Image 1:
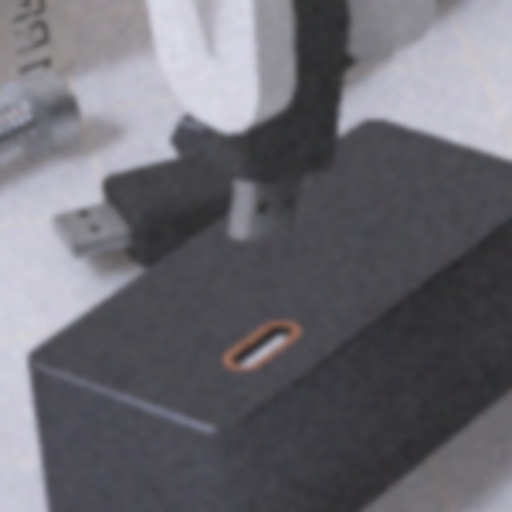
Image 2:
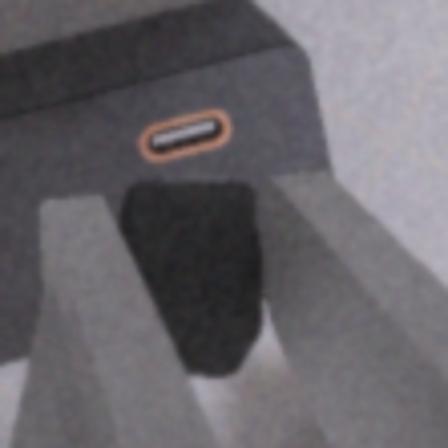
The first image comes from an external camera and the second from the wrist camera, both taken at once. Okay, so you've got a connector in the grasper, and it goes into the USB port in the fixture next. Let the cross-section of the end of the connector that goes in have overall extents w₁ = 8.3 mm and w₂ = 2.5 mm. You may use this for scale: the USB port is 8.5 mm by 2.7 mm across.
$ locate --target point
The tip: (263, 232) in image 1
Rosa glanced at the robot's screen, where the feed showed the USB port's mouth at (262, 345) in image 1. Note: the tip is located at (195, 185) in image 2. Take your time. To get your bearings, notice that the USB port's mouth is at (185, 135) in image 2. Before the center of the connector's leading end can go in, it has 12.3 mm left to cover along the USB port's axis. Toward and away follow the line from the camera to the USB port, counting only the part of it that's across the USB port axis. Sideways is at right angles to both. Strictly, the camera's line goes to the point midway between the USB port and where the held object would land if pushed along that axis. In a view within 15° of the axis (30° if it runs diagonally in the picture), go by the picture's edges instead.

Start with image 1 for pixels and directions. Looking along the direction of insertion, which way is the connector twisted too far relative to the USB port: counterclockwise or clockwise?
clockwise

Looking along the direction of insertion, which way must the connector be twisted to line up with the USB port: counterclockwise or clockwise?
counterclockwise

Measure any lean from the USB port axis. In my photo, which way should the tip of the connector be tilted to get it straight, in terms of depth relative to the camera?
Away from the camera

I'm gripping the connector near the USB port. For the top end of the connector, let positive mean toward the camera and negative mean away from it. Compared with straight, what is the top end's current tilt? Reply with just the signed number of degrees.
-11

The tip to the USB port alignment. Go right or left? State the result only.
left

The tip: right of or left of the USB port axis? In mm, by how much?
1.1 mm right

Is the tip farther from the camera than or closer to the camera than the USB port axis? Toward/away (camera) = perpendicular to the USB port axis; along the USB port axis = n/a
farther

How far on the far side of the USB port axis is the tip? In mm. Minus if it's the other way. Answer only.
1.4

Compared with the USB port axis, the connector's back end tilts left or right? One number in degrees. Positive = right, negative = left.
11

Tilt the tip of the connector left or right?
Right

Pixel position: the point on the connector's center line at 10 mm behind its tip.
(273, 137)

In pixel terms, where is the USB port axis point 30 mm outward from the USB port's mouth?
(237, 83)

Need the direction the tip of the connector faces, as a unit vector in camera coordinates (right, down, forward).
[-0.17, 0.91, 0.37]

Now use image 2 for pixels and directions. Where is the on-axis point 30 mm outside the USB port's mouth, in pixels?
(263, 260)

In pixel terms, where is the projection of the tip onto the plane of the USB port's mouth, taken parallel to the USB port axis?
(168, 140)

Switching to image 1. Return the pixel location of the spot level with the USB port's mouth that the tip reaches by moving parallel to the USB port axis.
(273, 337)
